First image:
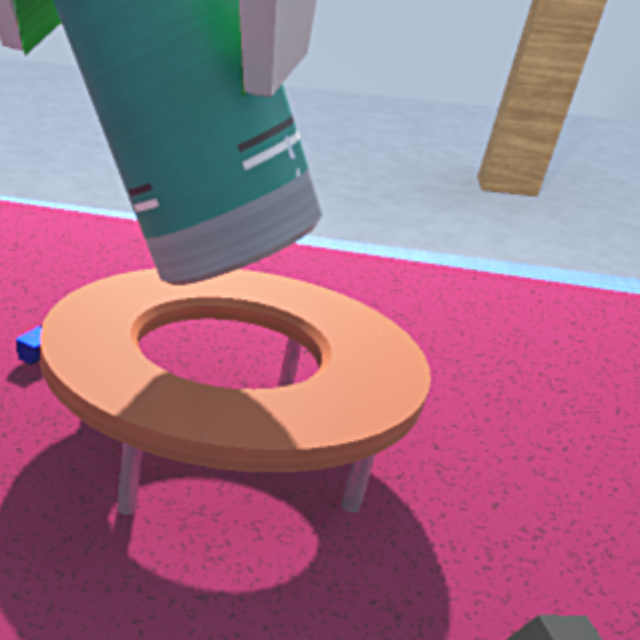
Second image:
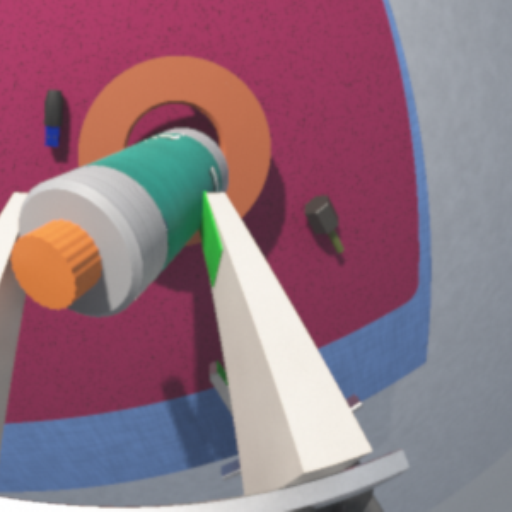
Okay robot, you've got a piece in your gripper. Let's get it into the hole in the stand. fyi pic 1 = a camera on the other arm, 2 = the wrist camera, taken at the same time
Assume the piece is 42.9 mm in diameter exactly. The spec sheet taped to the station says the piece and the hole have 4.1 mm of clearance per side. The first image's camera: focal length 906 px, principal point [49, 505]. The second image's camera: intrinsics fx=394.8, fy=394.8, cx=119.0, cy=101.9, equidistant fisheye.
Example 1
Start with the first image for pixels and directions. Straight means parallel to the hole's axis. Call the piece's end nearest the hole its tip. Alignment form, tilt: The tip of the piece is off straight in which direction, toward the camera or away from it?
The tip is off straight by 10° toward the camera.
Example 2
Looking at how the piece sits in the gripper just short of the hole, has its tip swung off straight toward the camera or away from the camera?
Its tip has swung 10° toward the camera.
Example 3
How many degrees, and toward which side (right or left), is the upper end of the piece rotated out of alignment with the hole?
28° to the left
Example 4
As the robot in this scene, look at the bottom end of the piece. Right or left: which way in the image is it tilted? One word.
right
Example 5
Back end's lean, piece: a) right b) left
b
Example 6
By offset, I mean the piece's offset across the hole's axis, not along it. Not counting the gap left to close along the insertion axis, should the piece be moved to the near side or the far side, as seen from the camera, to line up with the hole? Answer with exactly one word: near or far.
far
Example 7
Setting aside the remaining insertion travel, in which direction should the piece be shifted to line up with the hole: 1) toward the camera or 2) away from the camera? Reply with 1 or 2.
2
